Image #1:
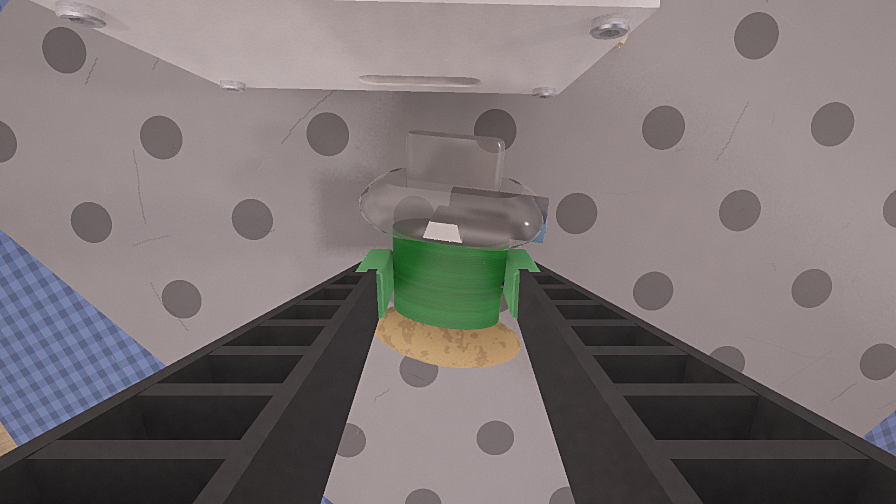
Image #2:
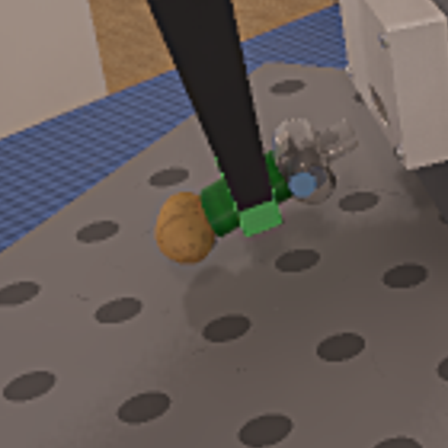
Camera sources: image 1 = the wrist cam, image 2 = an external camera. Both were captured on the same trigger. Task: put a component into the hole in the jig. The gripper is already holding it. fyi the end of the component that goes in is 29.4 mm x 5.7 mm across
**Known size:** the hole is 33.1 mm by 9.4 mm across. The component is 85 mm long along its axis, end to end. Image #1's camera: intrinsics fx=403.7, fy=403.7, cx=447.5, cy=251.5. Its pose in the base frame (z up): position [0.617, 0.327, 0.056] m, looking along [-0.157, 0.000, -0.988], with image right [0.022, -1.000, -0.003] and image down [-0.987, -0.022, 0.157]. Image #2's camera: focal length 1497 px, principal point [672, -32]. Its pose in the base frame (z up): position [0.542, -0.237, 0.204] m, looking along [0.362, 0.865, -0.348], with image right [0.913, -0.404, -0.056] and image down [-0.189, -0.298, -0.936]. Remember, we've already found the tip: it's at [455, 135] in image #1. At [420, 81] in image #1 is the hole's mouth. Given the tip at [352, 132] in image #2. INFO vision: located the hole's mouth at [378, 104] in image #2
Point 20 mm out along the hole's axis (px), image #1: [419, 156]
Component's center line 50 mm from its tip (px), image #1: [447, 280]
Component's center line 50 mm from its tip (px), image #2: [242, 195]
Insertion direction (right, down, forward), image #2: [0.91, -0.19, 0.36]
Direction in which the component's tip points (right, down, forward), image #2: [0.85, -0.49, 0.20]
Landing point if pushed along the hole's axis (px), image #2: [385, 124]
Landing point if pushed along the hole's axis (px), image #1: [456, 86]
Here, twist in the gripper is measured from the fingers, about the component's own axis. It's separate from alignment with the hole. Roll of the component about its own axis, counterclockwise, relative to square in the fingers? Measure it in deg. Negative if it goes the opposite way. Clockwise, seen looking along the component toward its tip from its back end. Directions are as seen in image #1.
11
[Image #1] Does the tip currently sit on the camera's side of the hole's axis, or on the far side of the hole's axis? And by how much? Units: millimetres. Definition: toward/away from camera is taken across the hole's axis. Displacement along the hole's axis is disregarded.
Far side, 5 mm
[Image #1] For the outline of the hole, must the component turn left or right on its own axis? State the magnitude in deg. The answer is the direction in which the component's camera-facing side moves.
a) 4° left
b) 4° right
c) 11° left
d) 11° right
d
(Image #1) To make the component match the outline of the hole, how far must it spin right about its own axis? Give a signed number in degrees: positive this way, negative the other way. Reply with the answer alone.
11
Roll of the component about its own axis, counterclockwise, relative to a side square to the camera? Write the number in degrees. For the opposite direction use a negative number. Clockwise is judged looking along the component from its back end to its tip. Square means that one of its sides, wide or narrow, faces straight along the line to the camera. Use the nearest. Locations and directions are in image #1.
10
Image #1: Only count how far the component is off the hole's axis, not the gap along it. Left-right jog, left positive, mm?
10 mm
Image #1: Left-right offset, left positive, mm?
-10 mm
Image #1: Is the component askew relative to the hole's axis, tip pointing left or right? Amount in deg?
Right, 1°
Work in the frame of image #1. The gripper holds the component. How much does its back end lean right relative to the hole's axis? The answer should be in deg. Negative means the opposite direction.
-1
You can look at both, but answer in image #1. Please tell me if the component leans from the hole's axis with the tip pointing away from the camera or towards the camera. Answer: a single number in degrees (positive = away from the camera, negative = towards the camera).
-20
